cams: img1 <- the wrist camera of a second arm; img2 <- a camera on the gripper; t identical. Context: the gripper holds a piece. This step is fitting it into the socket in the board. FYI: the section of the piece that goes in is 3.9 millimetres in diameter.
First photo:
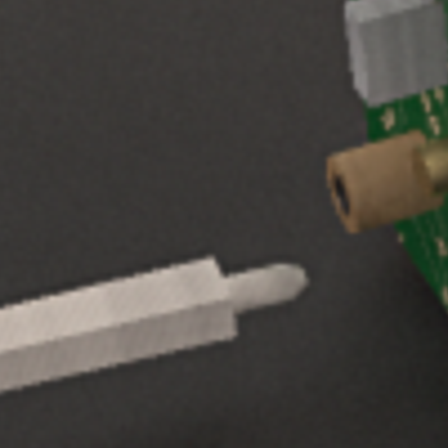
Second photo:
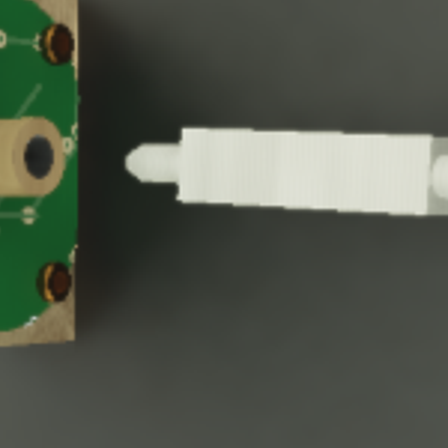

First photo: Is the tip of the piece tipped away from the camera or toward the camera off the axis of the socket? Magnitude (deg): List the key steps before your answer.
If it were straight, the piece would be seen about 79° from end-on
It's seen about 79° from end-on
Its rear end leans 79 - 79 = 0°
=> 0°
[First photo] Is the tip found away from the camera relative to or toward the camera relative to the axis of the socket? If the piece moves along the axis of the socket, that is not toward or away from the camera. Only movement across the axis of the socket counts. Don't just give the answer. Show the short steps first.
The first photo: tip at (303, 277), socket at (341, 195)
The second photo: tip at (133, 162), socket at (39, 157)
Let g be the gap along the axis, d the offset away from the first photo's camera, and s the offset downward in the first photo
s ≈ 7.0 mm
In the first photo it looks 6.5 mm out along the axis: 0.97 g + 0.23 d = 6.5
In the second photo it looks 0.8 mm across the axis (down is positive): 0.82 d - 0.57 s = 0.8
Solving: g = 5.3 mm, d = 5.8 mm
=> away
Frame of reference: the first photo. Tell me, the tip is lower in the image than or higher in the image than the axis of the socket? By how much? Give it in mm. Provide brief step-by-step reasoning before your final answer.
Tip at (303, 277), socket at (341, 195)
Gap along the axis ≈ 5.3 mm
Pushed straight in, it lands at (350, 262)
Its miss has a component of 66.8 px down in the image
Scale that way ≈ 9.58 px/mm
Offset = 66.8 / 9.58 = 7.0 mm
=> 7.0 mm lower
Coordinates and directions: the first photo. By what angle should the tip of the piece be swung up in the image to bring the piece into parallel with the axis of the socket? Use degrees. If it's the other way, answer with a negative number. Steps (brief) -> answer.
Tip at (303, 277)
20 mm back along its center line: (115, 322)
If it were straight, that would be at (120, 336)
The difference has a component of 15.1 px up in the image
At about 9.81 px/mm, that's 15.1 / 9.81 = 1.5 mm
Its rear end leans asin(1.5 / 20) = 4° that way, so its tip points down in the image
=> 4
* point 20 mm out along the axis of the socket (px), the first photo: (154, 253)
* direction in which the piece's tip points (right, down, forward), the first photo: [0.92, -0.25, 0.30]
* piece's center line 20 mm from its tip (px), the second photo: (289, 169)
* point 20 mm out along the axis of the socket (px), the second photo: (195, 153)
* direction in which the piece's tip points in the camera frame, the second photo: [-0.59, -0.08, 0.80]
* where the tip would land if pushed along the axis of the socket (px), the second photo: (94, 162)
